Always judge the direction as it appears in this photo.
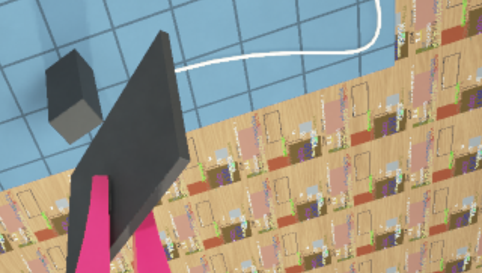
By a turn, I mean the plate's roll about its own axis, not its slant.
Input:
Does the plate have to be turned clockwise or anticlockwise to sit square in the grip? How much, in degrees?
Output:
Anticlockwise, 23 degrees

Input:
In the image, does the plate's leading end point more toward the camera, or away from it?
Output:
Away
